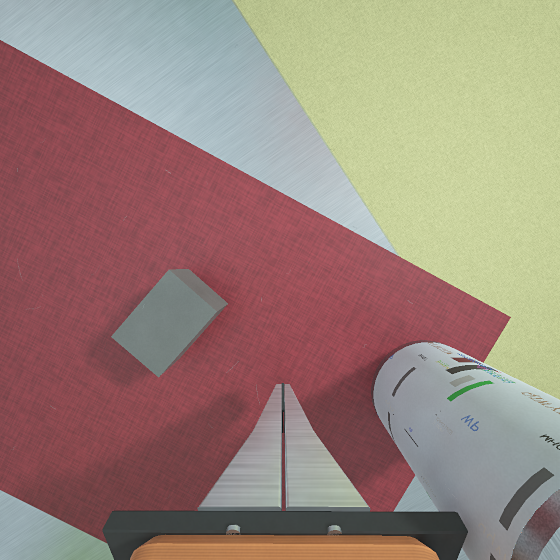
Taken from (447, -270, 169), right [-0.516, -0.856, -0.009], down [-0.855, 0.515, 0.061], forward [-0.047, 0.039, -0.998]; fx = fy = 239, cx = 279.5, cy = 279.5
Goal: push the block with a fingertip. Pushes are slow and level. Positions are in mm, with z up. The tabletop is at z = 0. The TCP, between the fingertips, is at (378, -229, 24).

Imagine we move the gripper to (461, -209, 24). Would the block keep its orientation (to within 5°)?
No
